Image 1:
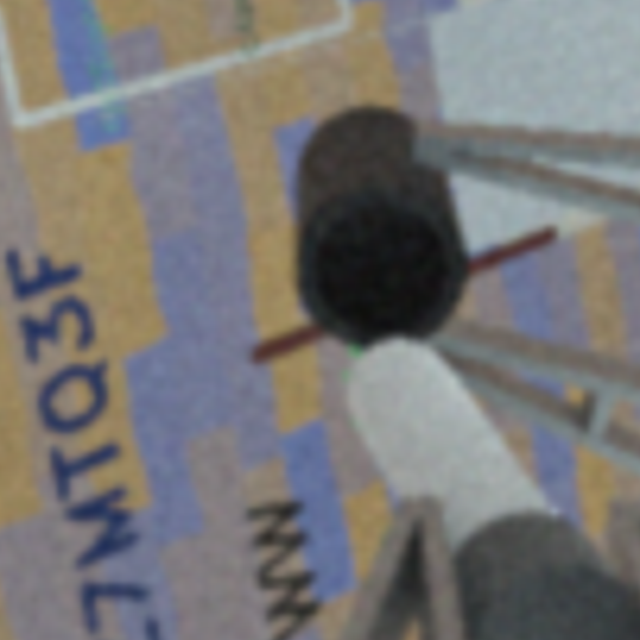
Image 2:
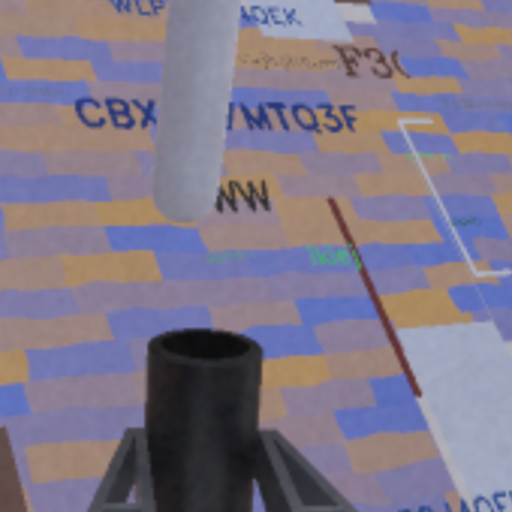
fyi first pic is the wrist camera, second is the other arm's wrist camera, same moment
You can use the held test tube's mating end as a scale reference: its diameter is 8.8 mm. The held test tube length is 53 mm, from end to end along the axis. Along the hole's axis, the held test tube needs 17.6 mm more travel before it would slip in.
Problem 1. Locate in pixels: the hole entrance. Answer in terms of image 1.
[381, 269]
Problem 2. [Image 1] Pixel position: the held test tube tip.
[390, 377]
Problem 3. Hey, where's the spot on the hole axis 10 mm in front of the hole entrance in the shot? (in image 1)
[385, 301]
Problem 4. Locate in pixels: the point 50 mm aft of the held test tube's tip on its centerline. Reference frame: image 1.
[547, 623]
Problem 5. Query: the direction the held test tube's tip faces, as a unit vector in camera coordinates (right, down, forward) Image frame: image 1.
[-0.15, -0.30, 0.94]
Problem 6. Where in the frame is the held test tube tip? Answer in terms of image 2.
[181, 220]
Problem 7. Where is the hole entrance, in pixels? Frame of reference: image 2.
[205, 344]
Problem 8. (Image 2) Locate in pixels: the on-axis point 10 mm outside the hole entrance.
[208, 274]
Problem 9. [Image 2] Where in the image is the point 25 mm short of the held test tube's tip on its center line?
[202, 26]
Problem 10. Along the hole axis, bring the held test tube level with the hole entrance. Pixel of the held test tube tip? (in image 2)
[175, 347]
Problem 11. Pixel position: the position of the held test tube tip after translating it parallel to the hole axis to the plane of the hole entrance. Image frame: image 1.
[383, 315]
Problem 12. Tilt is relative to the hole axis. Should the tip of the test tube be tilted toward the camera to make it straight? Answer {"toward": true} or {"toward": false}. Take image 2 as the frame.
{"toward": true}
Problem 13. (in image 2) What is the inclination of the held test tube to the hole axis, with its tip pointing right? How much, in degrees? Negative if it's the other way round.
-3.8
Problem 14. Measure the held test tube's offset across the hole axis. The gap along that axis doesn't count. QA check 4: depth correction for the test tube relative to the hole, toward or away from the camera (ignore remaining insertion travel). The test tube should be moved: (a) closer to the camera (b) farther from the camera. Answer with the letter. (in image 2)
b
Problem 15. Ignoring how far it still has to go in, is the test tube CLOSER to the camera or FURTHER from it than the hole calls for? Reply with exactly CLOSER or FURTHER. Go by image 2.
CLOSER
